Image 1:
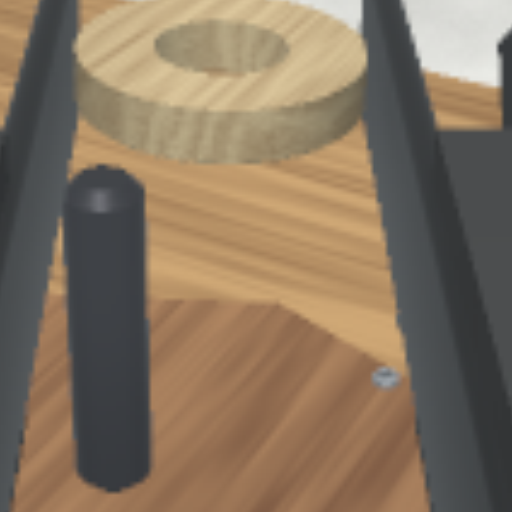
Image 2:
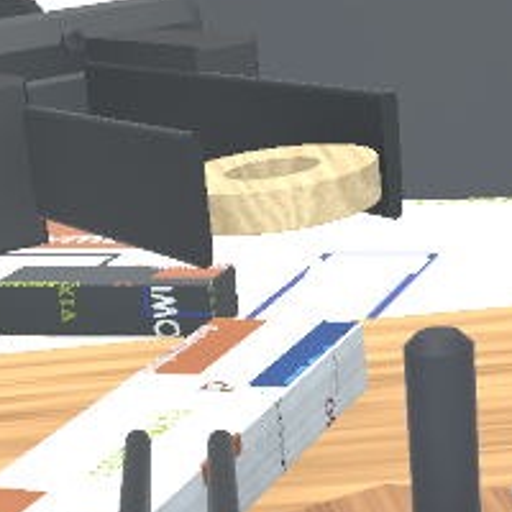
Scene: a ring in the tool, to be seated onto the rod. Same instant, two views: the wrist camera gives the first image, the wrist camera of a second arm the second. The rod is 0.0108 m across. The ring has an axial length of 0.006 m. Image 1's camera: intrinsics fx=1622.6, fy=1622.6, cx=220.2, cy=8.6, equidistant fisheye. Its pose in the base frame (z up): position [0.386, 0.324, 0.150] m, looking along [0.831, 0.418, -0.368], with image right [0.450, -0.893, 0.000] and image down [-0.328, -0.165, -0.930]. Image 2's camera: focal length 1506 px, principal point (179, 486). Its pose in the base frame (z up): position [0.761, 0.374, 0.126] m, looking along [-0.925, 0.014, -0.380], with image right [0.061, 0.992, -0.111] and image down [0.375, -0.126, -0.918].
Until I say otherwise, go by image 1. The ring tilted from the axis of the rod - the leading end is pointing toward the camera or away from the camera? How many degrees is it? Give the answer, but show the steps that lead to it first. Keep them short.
If it were straight, the ring would be seen about 65° from end-on
It's seen about 65° from end-on
Its rear end leans 65 - 65 = 0°
=> 0°

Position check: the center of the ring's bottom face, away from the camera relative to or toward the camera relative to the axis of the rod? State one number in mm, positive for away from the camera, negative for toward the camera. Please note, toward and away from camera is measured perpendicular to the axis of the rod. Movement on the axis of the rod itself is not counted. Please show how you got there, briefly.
Image 1: leading end at (219, 98), rod at (102, 177)
Image 2: leading end at (277, 208), rod at (438, 332)
Let g be the gap along the axis, d the offset away from image 1's camera, and s the offset to the right in image 1
s ≈ 14.0 mm
In image 1 it looks 8.3 mm out along the axis: 0.89 g + 0.46 d - 0.02 s = 8.3
In image 2 it looks 20.5 mm out along the axis: 0.95 g - 0.23 d - 0.2 s = 20.5
Solving: g = 19.8 mm, d = -19.6 mm
=> -19.6
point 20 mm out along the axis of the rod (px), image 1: (97, 31)
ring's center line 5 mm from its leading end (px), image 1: (221, 57)
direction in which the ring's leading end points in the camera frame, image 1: [-0.03, 0.92, 0.38]
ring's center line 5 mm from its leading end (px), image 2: (273, 176)
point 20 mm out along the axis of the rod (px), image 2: (431, 203)
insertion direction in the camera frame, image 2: [0.11, 0.92, 0.38]
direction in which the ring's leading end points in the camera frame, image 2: [0.15, 0.91, 0.38]
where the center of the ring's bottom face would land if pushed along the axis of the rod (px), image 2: (287, 331)
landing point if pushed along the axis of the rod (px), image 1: (219, 252)
